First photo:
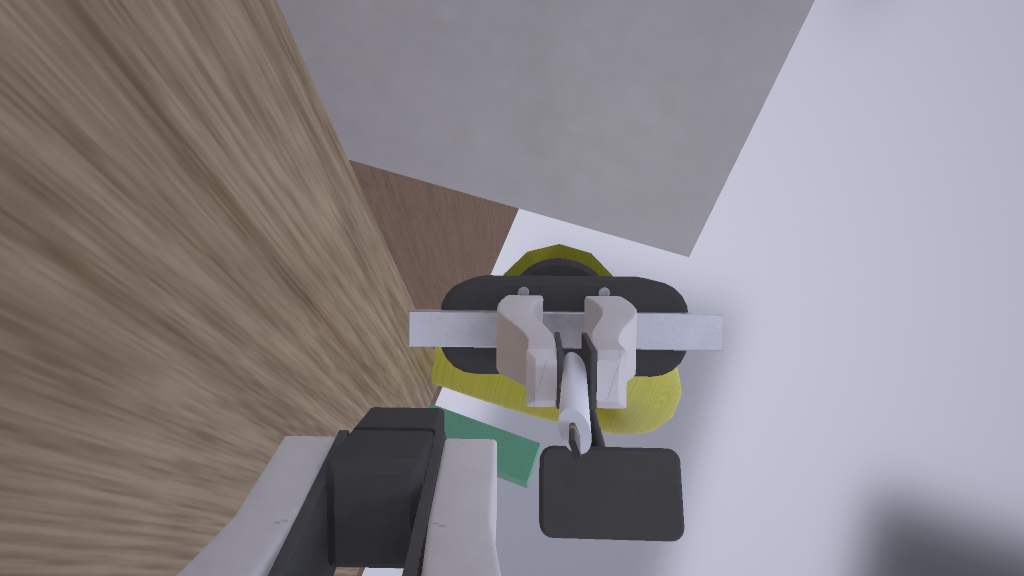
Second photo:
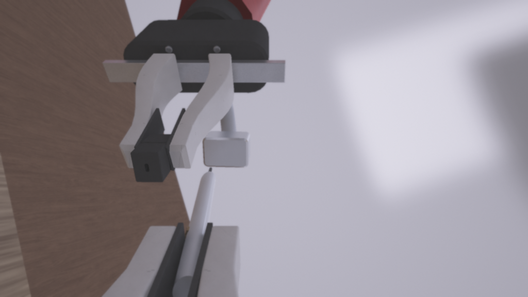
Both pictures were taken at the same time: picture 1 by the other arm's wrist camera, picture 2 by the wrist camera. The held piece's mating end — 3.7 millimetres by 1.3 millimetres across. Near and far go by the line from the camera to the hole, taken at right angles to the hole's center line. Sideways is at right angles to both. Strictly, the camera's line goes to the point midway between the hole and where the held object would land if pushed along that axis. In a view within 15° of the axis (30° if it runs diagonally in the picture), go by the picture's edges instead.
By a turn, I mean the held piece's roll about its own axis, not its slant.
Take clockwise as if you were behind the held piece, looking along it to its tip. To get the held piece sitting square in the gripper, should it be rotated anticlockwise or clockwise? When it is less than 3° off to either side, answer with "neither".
anticlockwise
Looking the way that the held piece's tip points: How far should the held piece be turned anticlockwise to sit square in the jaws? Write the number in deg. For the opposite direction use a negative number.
21
